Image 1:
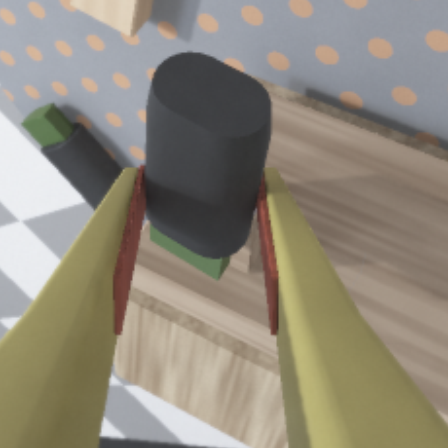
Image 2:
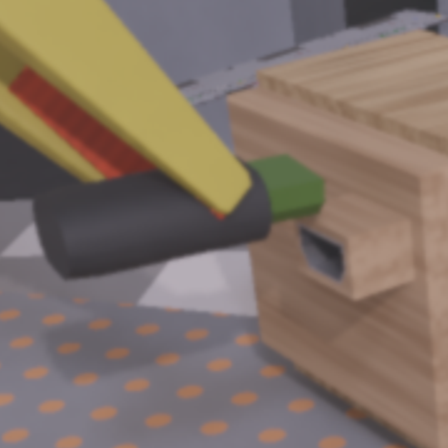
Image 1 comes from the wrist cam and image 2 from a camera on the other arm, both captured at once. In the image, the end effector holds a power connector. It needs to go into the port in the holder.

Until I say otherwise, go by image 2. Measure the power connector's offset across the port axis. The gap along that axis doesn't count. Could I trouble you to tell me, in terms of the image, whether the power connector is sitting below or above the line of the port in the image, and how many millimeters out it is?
Above, 13.0 mm

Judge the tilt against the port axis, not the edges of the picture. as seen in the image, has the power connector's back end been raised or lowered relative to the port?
it's been raised.

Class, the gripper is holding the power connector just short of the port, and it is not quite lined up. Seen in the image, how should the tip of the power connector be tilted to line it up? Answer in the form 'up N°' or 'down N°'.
up 4°

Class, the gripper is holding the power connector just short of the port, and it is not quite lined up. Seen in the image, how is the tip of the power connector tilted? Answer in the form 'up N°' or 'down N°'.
down 4°

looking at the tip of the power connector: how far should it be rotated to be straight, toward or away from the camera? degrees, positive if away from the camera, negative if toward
+3°

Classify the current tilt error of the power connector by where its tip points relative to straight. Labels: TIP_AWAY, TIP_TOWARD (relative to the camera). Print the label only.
TIP_TOWARD

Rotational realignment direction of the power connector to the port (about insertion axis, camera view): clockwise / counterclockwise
counterclockwise

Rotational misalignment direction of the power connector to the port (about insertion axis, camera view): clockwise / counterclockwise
clockwise

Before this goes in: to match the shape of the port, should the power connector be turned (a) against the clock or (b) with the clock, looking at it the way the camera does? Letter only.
a

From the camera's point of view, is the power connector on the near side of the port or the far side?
The near side.
